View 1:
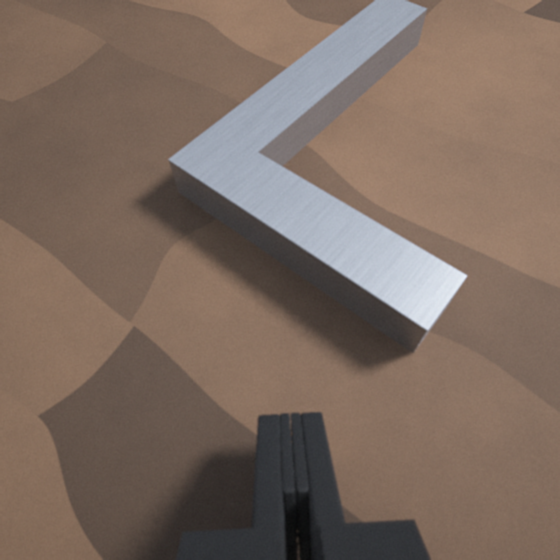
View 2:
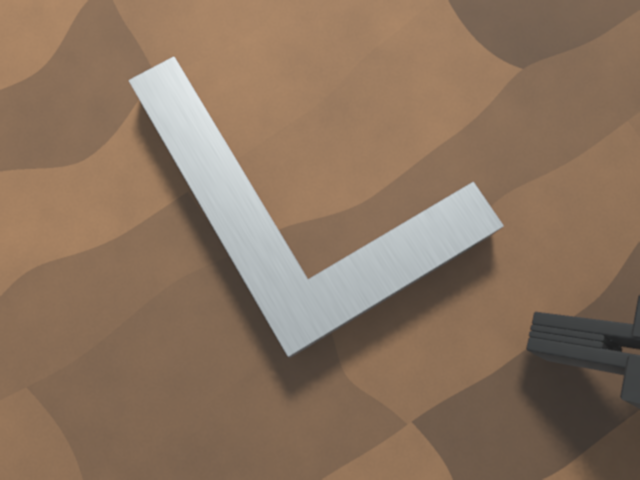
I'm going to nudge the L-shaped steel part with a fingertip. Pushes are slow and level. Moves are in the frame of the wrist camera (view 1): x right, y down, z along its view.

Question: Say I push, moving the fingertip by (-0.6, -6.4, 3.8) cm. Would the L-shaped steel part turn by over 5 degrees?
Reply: No.
